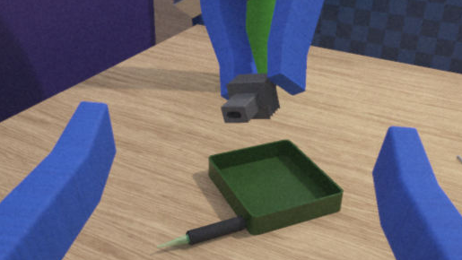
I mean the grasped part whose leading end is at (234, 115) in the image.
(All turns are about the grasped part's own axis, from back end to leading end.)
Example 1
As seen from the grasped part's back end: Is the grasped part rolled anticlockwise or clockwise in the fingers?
anticlockwise
